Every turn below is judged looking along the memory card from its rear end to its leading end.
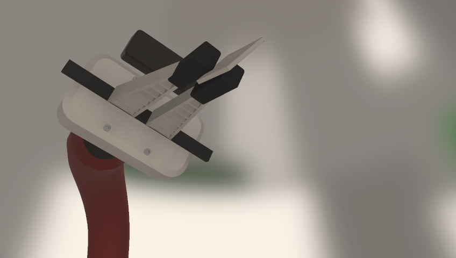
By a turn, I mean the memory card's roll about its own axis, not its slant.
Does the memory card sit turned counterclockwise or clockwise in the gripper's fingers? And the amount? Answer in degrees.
20° counterclockwise
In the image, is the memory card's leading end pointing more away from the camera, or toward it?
toward
